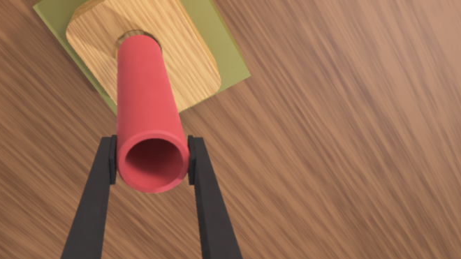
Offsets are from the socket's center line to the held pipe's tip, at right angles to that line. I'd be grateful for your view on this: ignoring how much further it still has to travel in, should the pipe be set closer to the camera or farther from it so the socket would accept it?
farther
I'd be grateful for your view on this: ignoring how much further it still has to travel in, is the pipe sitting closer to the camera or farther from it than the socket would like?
closer
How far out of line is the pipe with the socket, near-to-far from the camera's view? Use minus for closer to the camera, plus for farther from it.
-3.3 mm
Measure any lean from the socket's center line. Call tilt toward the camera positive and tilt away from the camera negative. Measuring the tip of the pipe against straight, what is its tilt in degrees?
-5°
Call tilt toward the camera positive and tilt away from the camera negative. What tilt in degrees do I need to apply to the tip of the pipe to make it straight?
+5°
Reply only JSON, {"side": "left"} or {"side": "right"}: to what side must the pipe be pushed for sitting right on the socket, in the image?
{"side": "left"}
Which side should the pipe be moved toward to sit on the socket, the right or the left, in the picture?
left
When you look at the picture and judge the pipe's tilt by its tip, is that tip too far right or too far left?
The tip is too far left.
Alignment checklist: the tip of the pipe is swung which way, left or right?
left
